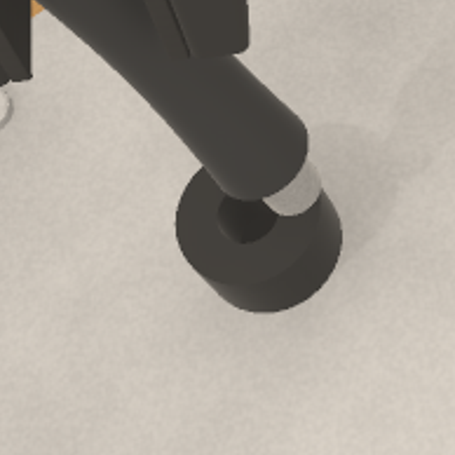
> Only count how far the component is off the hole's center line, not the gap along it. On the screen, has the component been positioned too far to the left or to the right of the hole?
It has been positioned too far to the right.

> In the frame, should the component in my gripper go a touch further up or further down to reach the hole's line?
down

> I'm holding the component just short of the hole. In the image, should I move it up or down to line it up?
down

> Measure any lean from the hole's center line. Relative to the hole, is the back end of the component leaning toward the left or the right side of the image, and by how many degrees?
Toward the left side, 8 degrees

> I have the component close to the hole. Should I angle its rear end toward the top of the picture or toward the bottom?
Bottom
